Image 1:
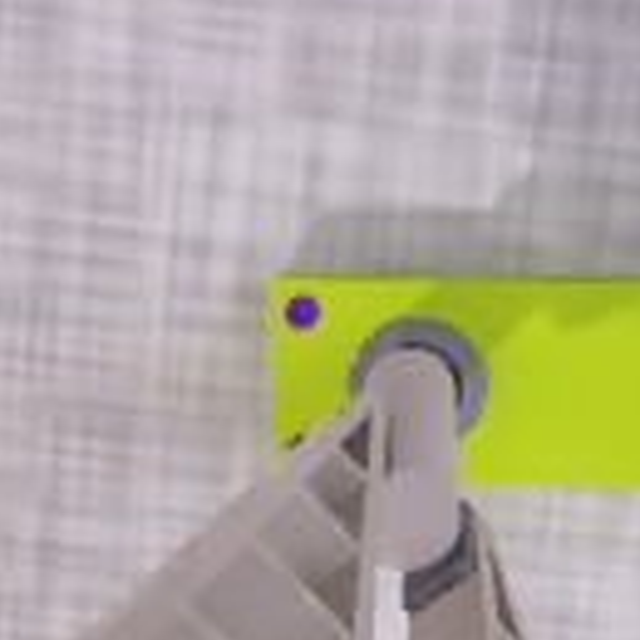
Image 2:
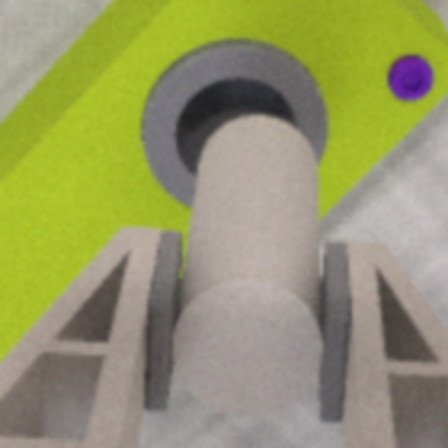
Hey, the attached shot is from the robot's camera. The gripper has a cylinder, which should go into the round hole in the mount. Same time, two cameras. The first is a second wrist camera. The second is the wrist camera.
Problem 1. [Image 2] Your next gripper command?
Tilt the cylinder's tail end 6° right and 9° farther from the camera, pivoting on its tip. Shift the cylinder 1.3 mm left. Then guide it straight in.
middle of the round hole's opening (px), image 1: [417, 388]
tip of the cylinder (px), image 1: [410, 391]
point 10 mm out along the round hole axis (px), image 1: [415, 396]
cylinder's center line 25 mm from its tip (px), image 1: [407, 447]
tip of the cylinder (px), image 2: [258, 172]
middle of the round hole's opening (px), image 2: [236, 134]
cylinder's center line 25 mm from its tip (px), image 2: [253, 250]
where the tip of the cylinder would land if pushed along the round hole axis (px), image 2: [247, 134]
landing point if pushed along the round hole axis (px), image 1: [411, 382]
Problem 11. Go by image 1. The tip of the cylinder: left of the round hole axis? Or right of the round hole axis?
left
